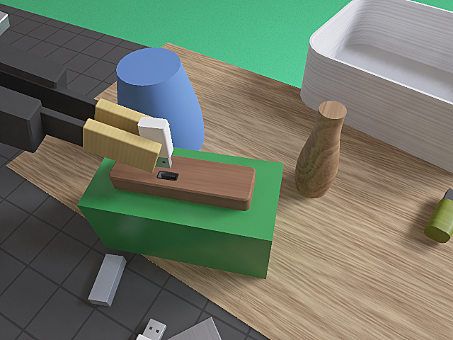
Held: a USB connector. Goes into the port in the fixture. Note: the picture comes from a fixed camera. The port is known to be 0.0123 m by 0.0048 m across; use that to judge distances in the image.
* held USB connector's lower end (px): (162, 164)
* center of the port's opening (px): (167, 175)
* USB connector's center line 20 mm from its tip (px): (157, 143)
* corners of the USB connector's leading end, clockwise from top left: (154, 161), (172, 163), (170, 168), (152, 166)
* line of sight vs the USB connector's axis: 42 degrees
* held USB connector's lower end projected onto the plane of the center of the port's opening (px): (165, 175)
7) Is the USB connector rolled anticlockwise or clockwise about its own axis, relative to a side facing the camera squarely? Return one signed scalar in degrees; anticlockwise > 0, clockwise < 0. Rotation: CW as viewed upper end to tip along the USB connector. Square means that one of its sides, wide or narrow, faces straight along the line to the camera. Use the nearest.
-26
